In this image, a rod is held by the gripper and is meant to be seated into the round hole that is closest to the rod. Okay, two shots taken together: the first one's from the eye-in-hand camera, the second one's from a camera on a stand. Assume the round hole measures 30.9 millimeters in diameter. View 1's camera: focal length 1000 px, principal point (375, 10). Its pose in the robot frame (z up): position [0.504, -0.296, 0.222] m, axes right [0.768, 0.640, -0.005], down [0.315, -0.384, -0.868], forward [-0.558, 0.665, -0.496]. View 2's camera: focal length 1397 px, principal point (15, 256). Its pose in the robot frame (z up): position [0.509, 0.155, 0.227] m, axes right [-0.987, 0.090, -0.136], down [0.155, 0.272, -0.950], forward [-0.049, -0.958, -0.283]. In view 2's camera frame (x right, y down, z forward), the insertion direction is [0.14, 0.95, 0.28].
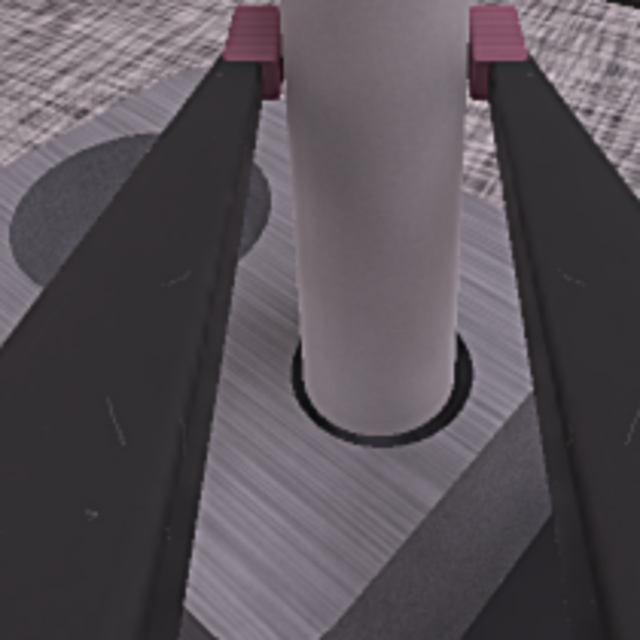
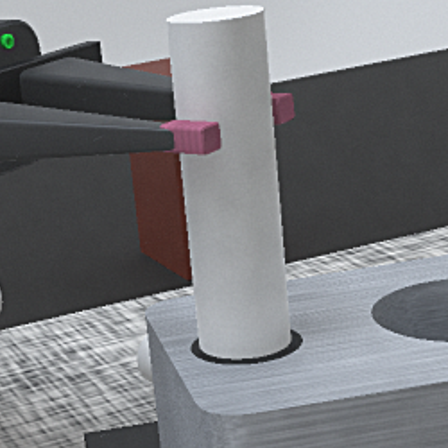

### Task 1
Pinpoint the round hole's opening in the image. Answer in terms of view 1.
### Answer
(382, 368)
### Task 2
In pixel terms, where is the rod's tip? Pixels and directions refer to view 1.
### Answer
(378, 371)
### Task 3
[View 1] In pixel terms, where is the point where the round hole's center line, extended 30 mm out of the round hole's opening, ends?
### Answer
(381, 234)
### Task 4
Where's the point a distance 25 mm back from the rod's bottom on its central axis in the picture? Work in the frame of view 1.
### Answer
(377, 260)
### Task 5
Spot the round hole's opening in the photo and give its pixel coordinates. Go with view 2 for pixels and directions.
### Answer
(246, 343)
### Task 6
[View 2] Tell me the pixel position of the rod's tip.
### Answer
(245, 342)
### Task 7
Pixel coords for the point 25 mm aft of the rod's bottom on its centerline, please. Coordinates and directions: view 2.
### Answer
(237, 256)
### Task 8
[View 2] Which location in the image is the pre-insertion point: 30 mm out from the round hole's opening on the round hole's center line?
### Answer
(236, 241)
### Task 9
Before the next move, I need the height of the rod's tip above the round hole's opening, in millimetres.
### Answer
0.2
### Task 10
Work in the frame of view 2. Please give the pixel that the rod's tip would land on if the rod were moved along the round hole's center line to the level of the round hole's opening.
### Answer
(245, 342)
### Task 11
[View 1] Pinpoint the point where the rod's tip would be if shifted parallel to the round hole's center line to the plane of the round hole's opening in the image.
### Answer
(378, 372)
